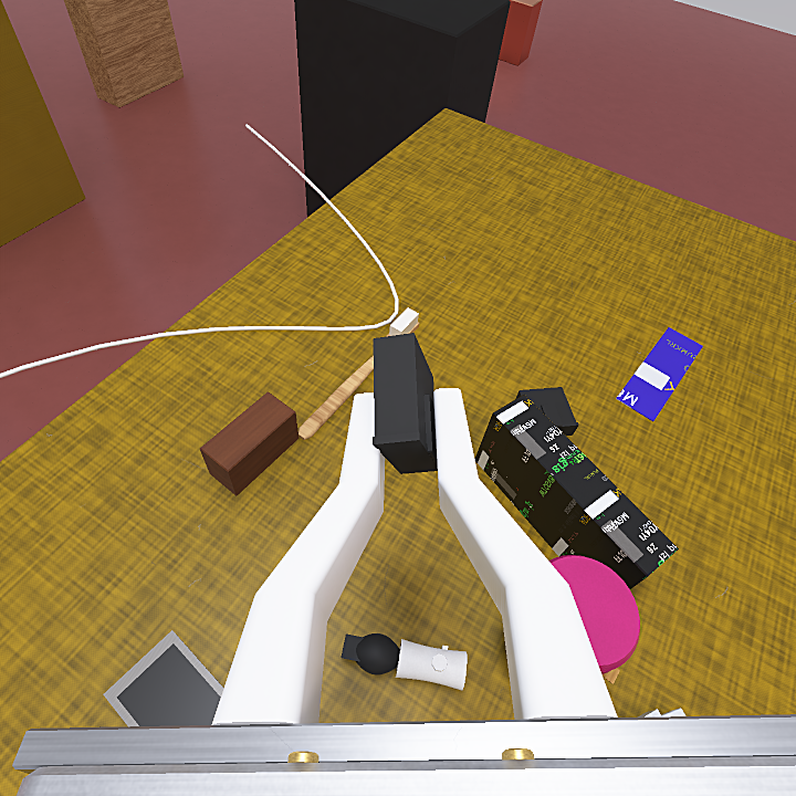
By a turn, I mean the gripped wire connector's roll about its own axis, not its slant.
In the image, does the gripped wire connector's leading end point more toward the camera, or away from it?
away

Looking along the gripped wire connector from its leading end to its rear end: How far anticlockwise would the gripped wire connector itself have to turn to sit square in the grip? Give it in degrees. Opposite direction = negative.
8
